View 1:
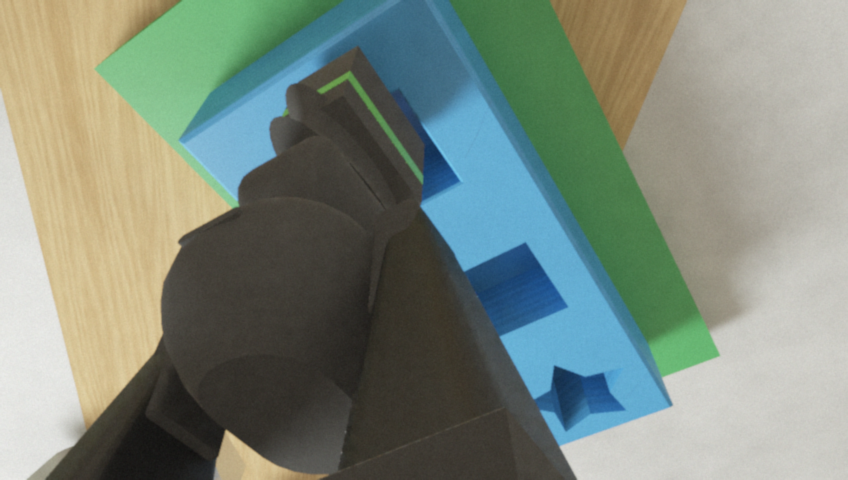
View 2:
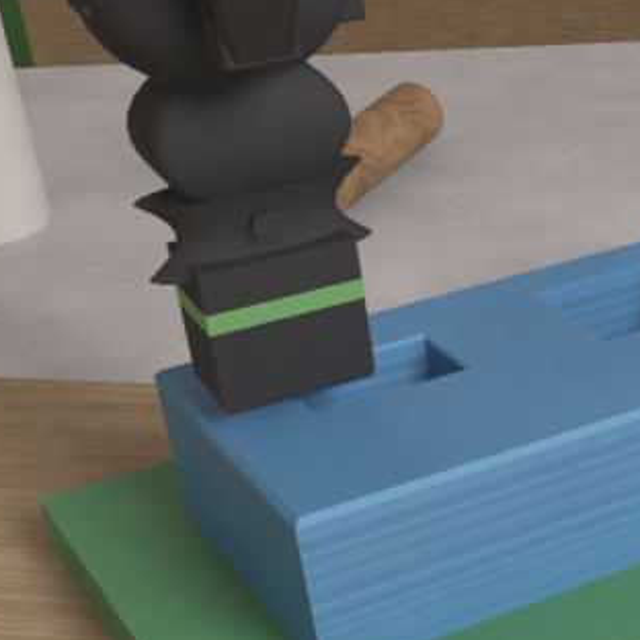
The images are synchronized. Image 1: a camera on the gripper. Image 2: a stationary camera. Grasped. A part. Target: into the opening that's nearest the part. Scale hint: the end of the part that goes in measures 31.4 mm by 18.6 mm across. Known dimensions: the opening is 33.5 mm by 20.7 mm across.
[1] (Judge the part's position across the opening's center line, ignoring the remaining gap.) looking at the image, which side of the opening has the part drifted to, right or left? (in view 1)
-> left
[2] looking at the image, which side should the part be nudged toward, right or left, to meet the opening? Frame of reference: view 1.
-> right
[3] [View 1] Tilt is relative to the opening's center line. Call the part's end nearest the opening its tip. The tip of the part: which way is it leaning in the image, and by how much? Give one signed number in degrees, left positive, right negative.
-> -2°
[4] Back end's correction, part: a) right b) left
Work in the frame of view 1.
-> a
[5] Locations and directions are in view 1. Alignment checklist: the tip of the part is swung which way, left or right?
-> right
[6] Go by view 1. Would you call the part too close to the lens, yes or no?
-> Yes
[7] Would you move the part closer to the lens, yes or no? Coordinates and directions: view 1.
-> No
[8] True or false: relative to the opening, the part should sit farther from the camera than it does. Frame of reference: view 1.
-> True
